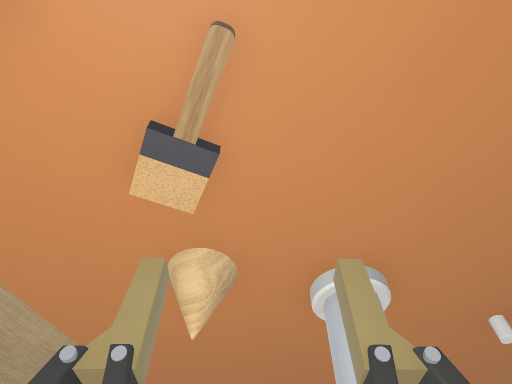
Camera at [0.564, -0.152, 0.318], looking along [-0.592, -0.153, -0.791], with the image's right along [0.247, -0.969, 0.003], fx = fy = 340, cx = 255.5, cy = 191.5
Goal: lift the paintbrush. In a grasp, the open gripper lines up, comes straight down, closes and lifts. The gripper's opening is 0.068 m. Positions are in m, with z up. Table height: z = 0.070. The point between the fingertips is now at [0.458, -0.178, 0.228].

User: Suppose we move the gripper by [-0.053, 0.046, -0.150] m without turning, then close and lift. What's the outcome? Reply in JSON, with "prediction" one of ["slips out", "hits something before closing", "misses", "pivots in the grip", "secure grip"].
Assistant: {"prediction": "hits something before closing"}

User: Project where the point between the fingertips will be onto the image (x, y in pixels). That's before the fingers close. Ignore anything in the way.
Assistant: [183, 157]

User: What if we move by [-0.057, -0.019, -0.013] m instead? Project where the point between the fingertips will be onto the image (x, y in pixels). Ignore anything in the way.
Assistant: [261, 321]

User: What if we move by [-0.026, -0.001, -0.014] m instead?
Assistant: [241, 280]

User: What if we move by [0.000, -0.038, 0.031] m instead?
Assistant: [356, 355]

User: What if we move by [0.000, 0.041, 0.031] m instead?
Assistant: [125, 327]

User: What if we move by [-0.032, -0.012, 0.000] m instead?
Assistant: [259, 316]

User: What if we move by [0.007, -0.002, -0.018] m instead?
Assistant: [259, 227]

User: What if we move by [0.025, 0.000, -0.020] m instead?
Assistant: [266, 191]

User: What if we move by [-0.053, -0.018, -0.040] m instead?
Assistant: [260, 276]
